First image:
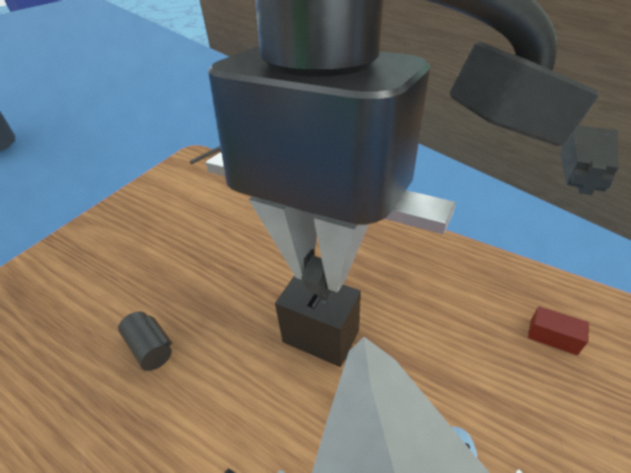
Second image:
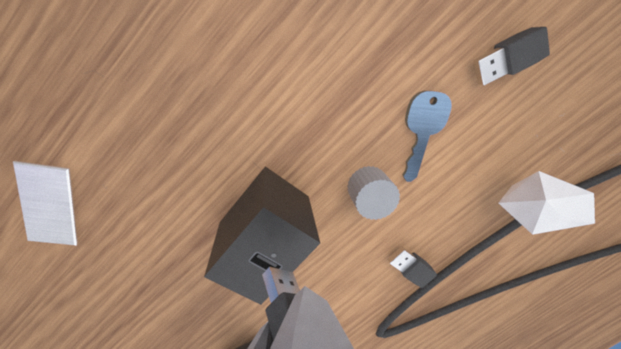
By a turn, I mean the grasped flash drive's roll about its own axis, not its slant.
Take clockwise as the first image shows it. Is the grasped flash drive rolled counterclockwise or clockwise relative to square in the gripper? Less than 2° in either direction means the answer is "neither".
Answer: neither
